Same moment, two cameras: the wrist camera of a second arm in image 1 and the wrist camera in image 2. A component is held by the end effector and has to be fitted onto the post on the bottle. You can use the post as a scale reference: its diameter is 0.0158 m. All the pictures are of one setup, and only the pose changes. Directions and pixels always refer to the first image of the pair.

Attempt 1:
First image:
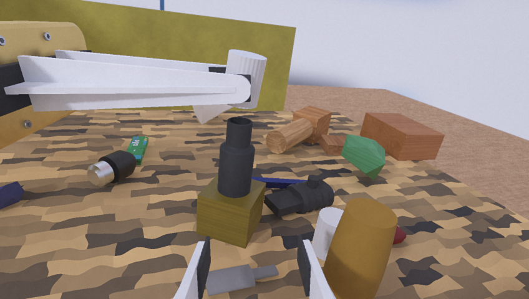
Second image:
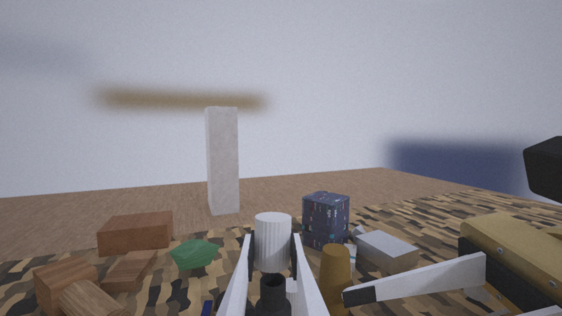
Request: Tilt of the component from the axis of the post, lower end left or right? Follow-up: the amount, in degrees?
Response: 5 degrees left
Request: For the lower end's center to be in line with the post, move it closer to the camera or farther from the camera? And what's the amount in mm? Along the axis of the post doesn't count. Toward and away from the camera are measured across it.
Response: 0.7 mm closer
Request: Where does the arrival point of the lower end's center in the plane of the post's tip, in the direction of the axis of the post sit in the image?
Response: (237, 120)

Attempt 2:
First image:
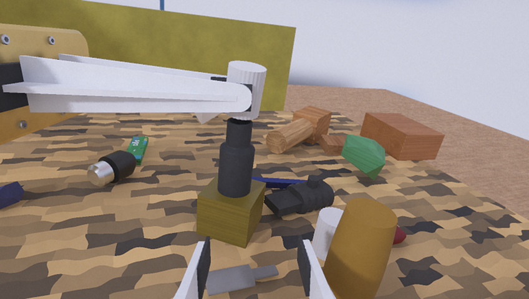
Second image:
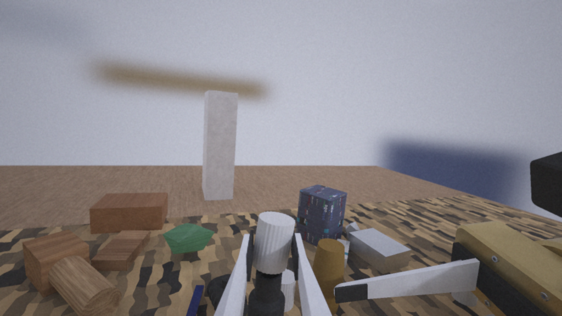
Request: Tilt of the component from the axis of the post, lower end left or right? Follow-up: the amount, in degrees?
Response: 3 degrees left
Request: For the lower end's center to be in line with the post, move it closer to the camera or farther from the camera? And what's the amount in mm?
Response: 0.5 mm closer
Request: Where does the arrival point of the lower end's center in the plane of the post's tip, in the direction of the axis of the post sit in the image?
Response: (240, 120)
